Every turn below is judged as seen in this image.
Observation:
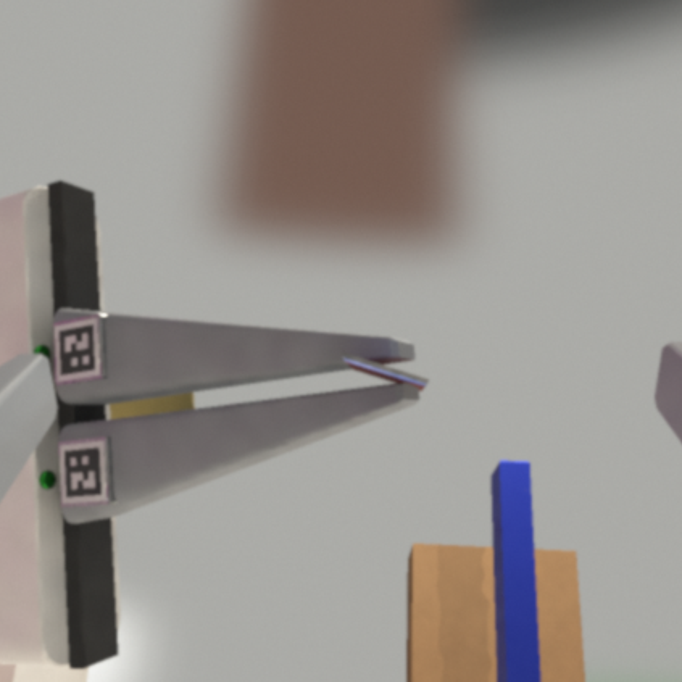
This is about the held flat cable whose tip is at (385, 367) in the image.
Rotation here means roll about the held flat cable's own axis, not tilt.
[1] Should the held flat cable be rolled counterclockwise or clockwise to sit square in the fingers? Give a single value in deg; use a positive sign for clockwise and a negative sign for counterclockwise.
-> -23
